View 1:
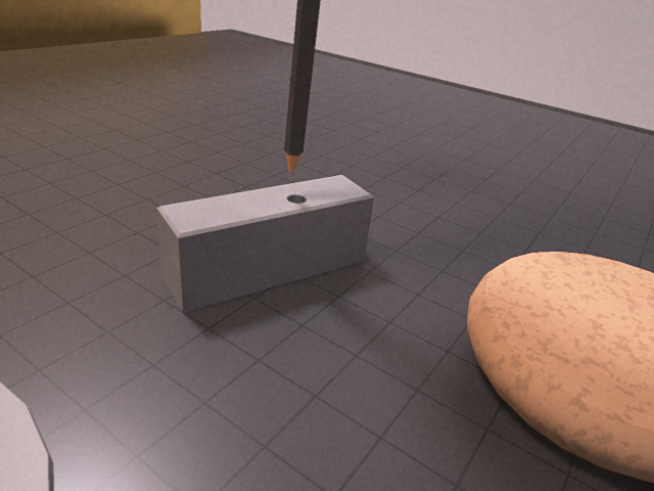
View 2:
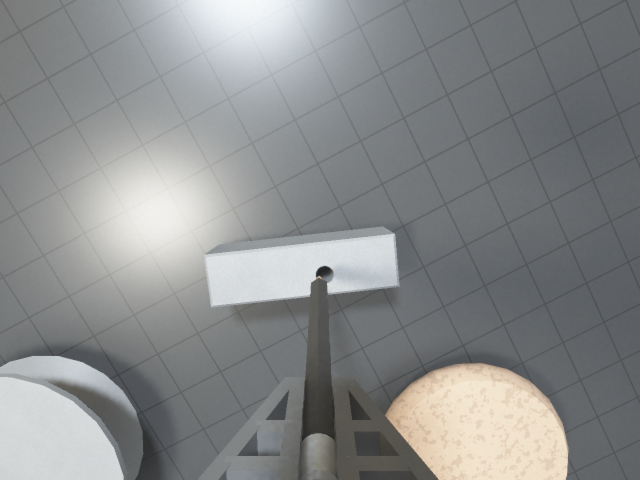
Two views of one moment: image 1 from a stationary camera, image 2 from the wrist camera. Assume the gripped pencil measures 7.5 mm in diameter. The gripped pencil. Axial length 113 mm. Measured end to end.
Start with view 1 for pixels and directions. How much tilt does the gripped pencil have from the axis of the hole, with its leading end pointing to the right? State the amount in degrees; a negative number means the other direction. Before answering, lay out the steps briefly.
Leading end at (290, 177)
50 mm back along its center line: (303, 51)
If it were straight, that would be at (299, 46)
The difference has a component of 4.8 px to the right
At about 2.89 px/mm, that's 4.8 / 2.89 = 1.7 mm
Its tail end leans asin(1.7 / 50) = 2° that way, so its leading end points to the left
Final answer: -2

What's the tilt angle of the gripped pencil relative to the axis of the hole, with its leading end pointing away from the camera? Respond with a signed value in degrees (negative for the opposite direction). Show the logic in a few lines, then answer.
If it were straight, the gripped pencil would be seen about 66° from end-on
It's seen about 59° from end-on
Its tail end leans 66 - 59 = 7° nearer to the camera, so its leading end points further from the camera
Final answer: 7

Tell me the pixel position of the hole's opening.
(296, 198)

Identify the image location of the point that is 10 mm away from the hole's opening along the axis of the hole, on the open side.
(298, 176)

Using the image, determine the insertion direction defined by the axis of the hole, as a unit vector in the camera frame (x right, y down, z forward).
[-0.10, 0.85, 0.52]

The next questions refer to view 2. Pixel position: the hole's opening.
(324, 275)

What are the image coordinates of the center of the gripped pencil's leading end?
(319, 276)

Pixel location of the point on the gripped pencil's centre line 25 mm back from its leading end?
(319, 299)

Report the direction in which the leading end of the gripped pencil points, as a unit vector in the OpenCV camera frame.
[0.00, -0.25, 0.97]

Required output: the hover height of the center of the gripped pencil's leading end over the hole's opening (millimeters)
9.3

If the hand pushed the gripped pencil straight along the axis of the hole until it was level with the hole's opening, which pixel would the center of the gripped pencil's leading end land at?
(318, 272)

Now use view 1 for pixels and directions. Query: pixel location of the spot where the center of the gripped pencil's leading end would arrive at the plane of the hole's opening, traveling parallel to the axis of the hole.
(289, 198)
